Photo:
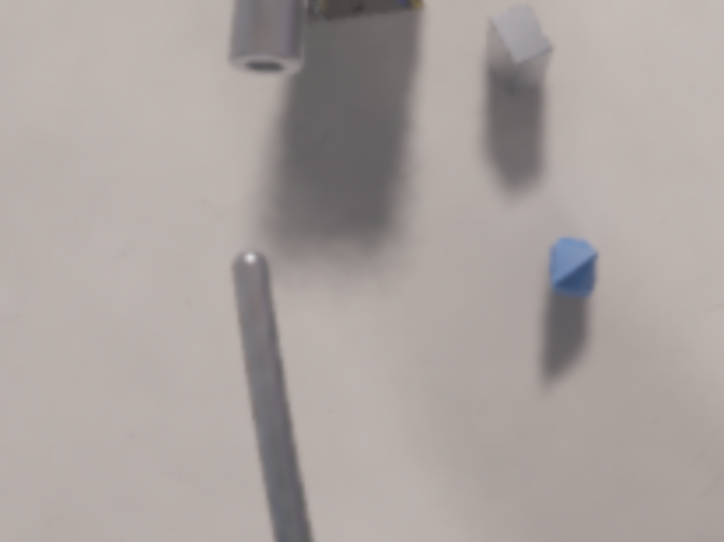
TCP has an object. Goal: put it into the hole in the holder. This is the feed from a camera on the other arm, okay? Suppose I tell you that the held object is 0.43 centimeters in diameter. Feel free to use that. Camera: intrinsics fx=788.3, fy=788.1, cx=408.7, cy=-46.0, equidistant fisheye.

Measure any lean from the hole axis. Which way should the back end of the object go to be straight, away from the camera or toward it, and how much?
Away from the camera, 8 degrees.
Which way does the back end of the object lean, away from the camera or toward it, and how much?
Toward the camera, 8 degrees.
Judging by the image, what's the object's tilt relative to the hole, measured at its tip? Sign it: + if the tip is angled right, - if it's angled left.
-9°
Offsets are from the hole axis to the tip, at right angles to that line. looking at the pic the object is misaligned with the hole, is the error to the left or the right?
to the left
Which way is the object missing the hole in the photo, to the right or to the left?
It's missing it to the left.
